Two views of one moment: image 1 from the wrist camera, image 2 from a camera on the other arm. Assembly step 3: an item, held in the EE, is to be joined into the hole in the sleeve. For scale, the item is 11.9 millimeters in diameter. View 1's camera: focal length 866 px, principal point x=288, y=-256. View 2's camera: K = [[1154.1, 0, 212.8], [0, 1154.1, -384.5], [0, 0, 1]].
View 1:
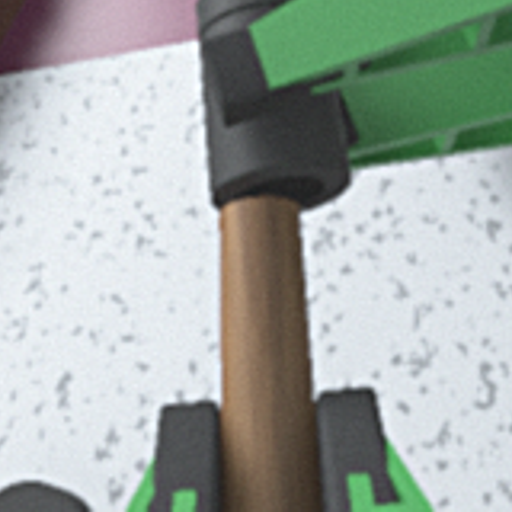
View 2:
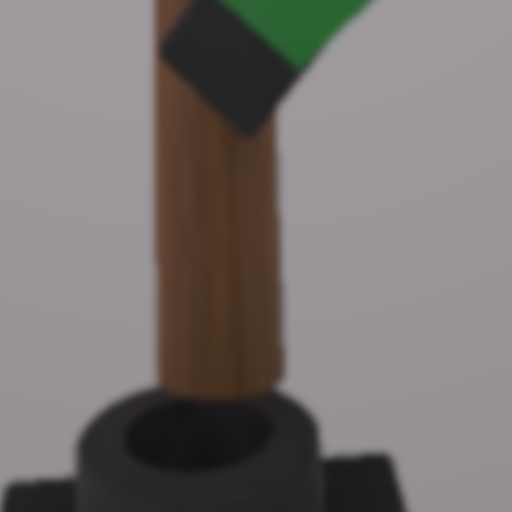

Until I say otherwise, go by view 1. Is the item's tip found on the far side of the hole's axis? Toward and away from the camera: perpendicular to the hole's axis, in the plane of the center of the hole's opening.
no
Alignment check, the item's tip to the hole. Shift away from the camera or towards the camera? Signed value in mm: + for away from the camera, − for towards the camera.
2.4
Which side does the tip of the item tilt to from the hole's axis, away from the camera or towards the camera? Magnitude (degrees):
2° away
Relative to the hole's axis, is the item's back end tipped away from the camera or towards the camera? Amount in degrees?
2° towards
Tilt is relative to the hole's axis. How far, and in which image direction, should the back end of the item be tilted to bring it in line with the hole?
4° to the right
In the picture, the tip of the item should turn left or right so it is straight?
left
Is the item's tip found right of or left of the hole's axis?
left
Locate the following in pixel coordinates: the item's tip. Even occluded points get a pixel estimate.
x=259, y=213
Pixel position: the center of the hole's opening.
x=282, y=194
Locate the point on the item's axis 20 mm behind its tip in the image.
x=267, y=383
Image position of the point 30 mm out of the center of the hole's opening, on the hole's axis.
x=315, y=451
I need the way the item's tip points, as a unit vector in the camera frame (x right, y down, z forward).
[-0.07, -0.67, 0.74]
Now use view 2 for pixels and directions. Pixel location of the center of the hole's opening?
x=197, y=432
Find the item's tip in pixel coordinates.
x=220, y=374
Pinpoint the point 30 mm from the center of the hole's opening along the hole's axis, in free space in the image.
x=181, y=69
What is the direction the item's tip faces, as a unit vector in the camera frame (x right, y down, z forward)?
[0.02, 0.96, -0.26]
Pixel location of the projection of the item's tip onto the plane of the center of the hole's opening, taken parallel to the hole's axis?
x=222, y=410
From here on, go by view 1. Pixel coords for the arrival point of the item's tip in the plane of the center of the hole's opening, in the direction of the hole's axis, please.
x=257, y=192
